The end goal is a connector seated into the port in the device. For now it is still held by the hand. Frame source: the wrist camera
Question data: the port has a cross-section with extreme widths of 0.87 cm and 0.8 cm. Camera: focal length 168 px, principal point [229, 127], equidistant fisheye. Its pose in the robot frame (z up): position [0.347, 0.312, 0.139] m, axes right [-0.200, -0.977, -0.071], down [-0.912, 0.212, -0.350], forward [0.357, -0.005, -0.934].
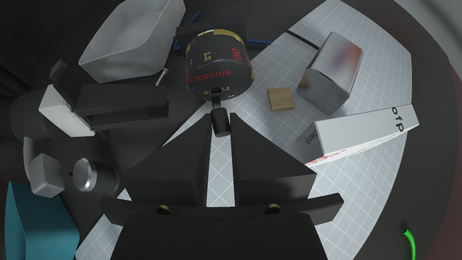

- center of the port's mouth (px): [215, 90]
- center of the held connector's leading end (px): [215, 98]
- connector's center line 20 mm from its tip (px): [220, 120]
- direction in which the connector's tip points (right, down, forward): [-0.20, -0.91, 0.36]
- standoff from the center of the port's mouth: 6.5 mm
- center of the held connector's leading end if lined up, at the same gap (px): [217, 96]
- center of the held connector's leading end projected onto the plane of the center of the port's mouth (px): [214, 91]
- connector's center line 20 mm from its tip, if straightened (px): [219, 120]
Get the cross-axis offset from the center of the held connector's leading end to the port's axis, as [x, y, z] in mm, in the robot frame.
[0.0, -1.3, 1.9]
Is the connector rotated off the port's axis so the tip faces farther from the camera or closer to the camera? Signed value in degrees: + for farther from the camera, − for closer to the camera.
1
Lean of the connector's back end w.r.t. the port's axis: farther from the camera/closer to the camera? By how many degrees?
1° closer
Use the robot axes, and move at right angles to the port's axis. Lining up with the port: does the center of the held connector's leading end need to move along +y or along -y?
-y
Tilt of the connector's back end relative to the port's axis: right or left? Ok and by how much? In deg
2° right
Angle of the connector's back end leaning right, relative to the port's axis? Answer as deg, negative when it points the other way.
2
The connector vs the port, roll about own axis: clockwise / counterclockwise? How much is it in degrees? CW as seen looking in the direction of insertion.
Can't tell exactly from this view: somewhere between 19° clockwise and 25° counterclockwise. A closer look or another angle would help.
